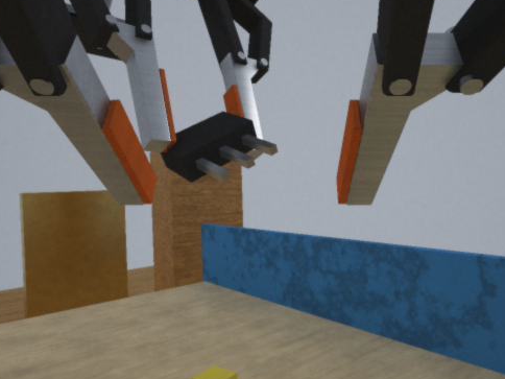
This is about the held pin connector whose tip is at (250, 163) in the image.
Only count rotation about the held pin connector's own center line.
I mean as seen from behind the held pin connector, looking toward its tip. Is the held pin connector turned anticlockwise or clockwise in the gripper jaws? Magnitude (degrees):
31° clockwise

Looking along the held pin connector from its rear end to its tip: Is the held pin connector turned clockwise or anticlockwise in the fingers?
Clockwise
